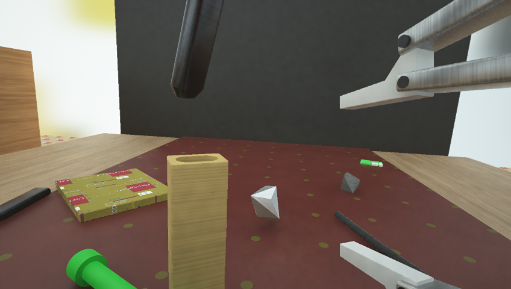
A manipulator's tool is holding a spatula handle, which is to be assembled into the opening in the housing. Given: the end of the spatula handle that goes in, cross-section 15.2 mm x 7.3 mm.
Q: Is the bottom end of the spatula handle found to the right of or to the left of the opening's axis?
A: left

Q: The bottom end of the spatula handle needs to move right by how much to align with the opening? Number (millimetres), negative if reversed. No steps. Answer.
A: 4.9

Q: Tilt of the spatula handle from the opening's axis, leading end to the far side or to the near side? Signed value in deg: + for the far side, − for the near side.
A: 12

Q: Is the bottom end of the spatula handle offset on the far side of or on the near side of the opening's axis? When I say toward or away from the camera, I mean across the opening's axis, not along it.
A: near side

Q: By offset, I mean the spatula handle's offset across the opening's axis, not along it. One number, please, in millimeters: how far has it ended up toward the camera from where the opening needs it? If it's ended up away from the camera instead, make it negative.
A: +2.9 mm

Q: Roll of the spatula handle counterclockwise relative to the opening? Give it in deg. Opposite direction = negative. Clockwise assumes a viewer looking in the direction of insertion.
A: 37
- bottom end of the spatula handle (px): [185, 96]
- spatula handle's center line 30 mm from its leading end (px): [202, 18]
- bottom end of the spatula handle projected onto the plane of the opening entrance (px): [185, 160]
